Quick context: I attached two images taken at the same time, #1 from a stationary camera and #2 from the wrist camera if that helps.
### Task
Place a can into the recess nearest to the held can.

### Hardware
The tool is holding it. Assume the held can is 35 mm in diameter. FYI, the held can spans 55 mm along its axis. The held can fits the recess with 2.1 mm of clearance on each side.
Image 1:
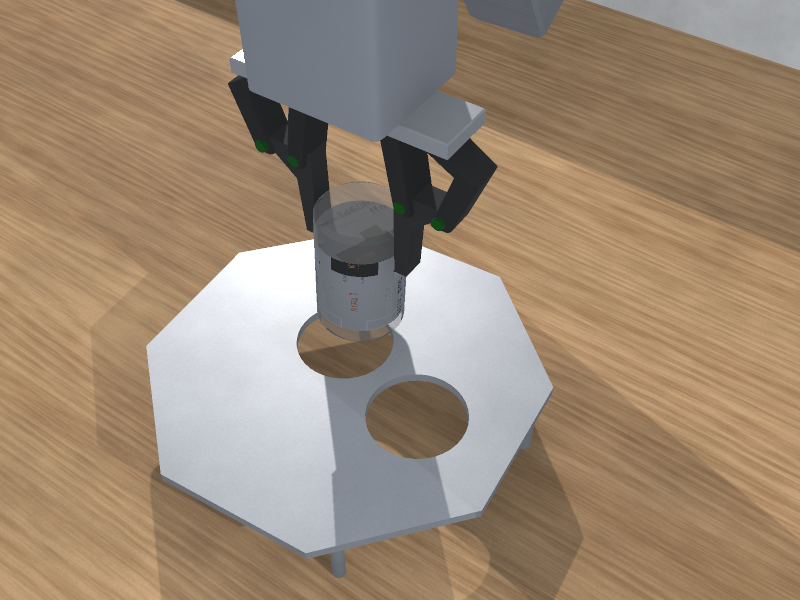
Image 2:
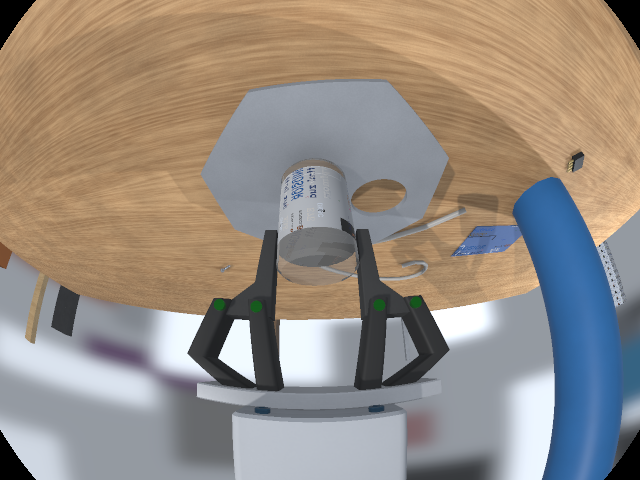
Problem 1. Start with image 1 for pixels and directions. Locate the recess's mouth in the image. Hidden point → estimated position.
[345, 340]

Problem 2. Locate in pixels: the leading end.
[360, 312]

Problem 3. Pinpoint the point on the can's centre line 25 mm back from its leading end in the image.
[361, 267]

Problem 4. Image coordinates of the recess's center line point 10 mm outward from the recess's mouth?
[344, 323]

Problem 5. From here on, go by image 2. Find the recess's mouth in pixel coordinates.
[313, 184]

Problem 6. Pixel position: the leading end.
[313, 180]

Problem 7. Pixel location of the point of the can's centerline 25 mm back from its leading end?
[315, 216]

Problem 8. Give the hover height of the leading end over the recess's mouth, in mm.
8

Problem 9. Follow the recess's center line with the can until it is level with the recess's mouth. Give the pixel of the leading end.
[313, 171]

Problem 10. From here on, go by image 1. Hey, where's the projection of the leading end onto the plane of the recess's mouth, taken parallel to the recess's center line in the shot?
[361, 324]

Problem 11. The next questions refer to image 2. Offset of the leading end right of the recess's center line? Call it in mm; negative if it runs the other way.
0

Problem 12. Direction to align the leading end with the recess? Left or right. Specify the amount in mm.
0 mm

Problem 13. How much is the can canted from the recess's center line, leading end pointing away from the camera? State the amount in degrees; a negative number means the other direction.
+1

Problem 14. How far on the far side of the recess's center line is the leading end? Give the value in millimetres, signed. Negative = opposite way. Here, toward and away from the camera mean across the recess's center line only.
-11

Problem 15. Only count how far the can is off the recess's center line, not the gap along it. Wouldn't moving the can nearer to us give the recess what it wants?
No
